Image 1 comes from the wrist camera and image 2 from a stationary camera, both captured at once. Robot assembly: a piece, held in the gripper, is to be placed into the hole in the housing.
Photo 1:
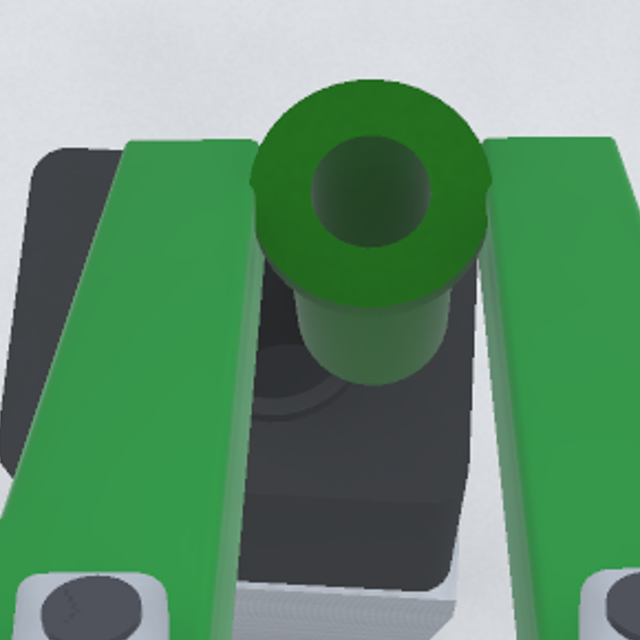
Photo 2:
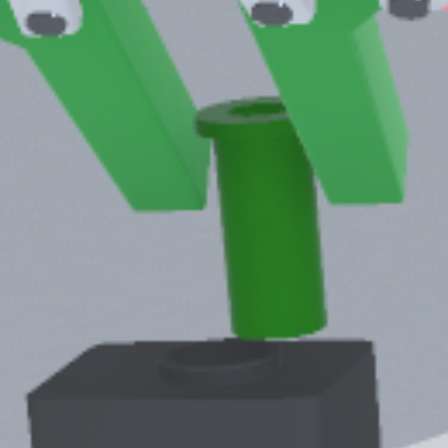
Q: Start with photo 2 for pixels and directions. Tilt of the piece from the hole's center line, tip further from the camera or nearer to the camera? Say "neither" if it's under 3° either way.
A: neither
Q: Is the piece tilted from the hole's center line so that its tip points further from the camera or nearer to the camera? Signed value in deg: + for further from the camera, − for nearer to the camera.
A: 1
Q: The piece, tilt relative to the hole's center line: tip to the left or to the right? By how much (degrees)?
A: 0°
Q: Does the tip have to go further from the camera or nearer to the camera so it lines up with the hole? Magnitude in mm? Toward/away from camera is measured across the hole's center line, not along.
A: 2 mm further
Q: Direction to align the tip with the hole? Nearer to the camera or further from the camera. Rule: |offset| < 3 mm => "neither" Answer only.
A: neither
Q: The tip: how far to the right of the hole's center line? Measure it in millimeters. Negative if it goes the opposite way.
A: 8
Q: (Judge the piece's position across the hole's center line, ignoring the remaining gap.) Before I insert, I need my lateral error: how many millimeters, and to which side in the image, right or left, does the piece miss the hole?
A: 8 mm, right
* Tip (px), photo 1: (373, 312)
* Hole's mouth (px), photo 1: (273, 321)
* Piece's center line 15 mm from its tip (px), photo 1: (371, 251)
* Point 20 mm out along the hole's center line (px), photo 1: (259, 233)
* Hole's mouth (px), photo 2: (219, 352)
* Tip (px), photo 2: (279, 327)
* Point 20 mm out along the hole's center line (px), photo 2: (205, 194)
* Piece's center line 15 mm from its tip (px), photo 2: (268, 208)
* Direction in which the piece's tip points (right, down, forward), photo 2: [0.08, 0.93, 0.36]
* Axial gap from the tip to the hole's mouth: 3 mm
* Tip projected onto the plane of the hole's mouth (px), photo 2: (281, 351)
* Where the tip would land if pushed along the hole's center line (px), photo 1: (373, 324)
